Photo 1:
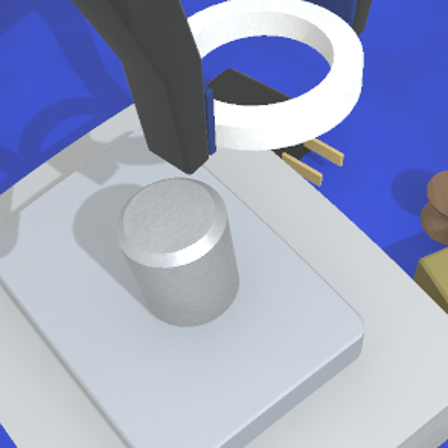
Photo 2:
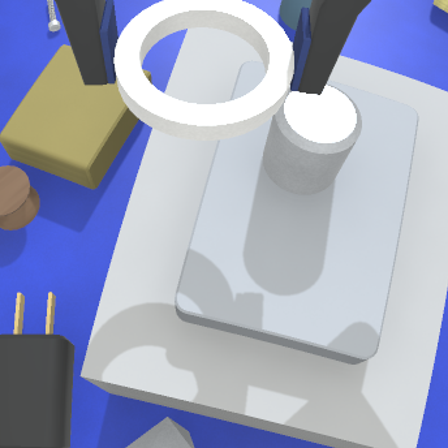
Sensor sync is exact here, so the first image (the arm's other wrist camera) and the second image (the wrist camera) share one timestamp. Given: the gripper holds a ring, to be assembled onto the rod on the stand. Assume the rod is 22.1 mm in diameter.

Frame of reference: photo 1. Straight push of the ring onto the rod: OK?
No. Move the ring 22 mm left and 19 mm towards the camera. Then push it straight on.
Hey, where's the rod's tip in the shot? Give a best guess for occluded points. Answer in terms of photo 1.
(168, 215)
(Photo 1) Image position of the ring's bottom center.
(260, 79)
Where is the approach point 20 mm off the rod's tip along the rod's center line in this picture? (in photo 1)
(147, 149)
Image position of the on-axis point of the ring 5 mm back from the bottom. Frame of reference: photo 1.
(258, 61)
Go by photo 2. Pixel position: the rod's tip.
(320, 112)
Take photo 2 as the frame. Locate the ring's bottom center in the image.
(203, 71)
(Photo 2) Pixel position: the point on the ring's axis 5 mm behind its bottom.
(204, 58)
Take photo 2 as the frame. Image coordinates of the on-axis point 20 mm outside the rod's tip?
(339, 67)
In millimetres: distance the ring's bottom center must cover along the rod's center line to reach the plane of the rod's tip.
14 mm
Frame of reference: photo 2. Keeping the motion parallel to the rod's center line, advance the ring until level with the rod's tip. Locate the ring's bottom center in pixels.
(202, 103)
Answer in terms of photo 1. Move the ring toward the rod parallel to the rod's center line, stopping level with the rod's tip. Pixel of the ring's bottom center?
(264, 126)
